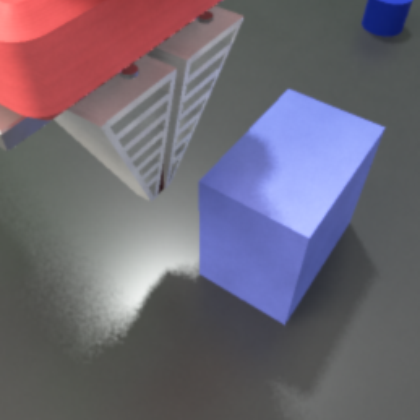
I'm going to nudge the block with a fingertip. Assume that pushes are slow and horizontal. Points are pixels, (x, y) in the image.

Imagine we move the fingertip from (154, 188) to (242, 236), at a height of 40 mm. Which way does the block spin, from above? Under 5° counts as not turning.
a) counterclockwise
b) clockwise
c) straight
a

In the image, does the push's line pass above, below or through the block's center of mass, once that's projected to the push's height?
Below it
